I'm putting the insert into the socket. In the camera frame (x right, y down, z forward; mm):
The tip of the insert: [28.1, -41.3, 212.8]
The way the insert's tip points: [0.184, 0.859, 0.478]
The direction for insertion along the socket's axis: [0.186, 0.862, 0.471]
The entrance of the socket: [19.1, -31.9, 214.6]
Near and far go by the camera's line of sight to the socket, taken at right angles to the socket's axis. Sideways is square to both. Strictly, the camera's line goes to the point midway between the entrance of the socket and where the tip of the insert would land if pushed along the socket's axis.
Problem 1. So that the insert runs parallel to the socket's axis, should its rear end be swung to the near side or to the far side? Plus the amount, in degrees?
0°
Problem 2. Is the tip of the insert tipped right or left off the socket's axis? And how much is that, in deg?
0°
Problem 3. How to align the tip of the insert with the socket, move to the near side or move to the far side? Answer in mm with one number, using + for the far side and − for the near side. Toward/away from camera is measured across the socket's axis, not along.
-3.4
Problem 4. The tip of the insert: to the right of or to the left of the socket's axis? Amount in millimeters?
10.3 mm right
